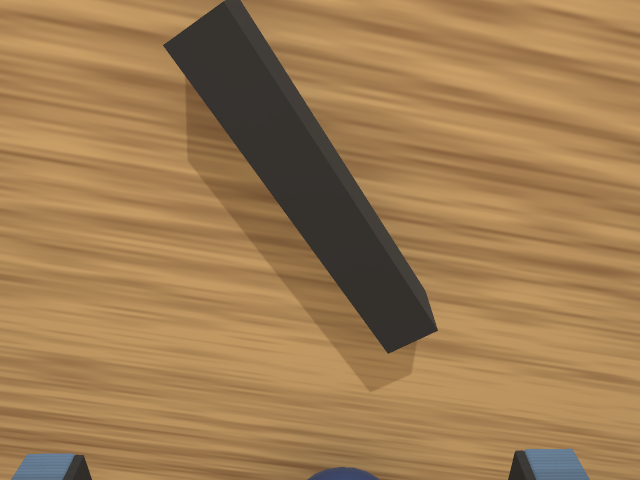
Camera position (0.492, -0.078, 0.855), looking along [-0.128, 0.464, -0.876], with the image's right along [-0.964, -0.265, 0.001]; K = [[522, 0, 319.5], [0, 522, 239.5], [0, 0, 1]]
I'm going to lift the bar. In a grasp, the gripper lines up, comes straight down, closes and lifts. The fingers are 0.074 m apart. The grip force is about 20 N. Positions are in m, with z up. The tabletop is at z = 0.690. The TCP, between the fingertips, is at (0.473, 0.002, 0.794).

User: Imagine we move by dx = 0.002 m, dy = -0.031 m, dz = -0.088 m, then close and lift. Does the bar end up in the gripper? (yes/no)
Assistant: yes

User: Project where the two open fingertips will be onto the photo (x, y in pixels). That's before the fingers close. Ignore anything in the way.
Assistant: (205, 153) and (453, 149)
